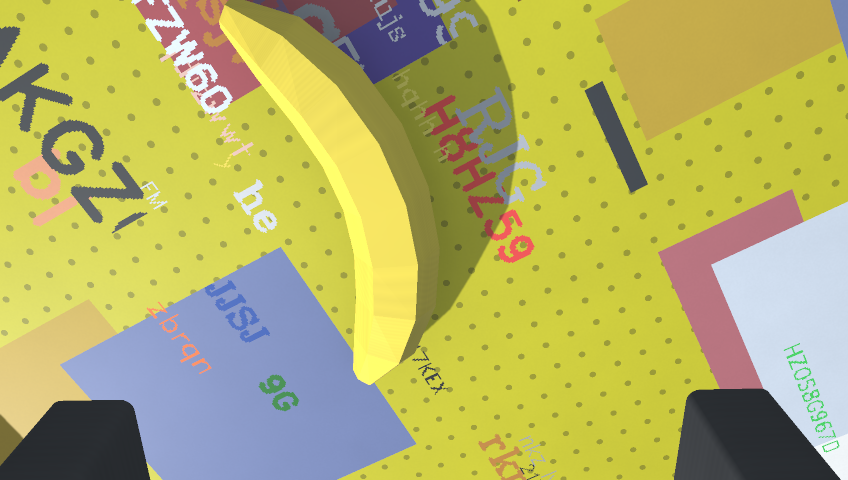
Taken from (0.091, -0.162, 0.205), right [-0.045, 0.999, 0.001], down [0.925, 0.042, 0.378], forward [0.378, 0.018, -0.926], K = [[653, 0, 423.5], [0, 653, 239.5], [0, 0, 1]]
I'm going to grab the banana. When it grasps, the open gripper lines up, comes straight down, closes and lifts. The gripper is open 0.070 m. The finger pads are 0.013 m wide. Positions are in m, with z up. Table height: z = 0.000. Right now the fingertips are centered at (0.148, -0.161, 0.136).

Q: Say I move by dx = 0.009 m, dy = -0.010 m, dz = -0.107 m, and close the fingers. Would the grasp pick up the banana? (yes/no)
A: no

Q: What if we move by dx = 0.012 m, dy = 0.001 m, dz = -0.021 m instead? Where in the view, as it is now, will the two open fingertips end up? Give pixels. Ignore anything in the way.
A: (205, 424) and (623, 417)
